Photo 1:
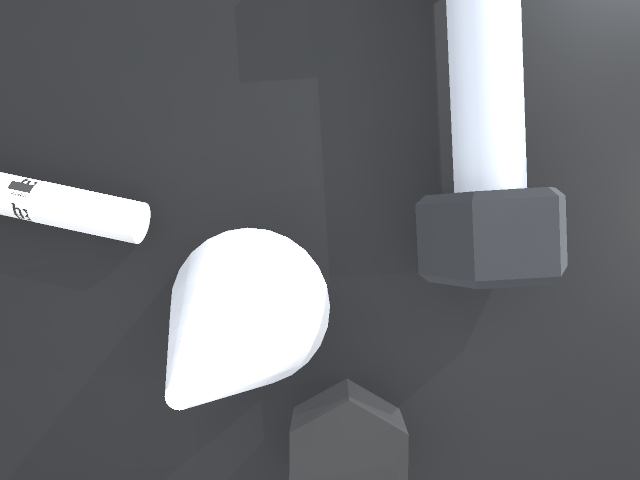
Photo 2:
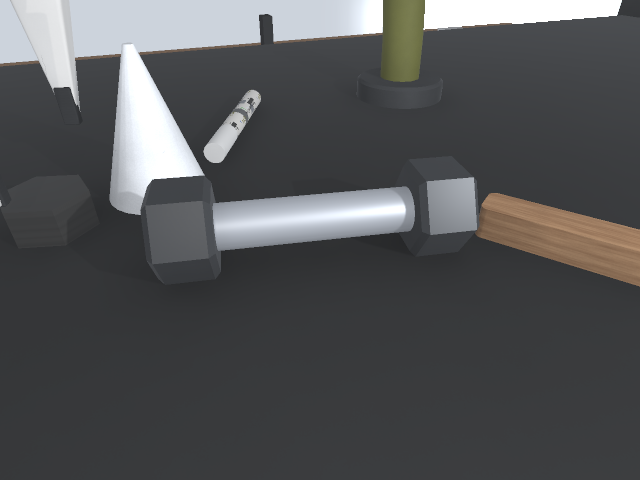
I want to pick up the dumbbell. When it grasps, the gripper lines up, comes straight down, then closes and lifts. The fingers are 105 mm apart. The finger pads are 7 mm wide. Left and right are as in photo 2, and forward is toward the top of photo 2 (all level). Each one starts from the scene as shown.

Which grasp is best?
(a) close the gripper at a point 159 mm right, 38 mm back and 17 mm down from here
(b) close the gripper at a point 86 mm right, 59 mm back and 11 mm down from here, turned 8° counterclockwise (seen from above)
(a)

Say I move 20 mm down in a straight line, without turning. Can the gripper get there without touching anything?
Yes.

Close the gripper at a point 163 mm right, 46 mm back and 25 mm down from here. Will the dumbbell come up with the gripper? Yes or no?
Yes
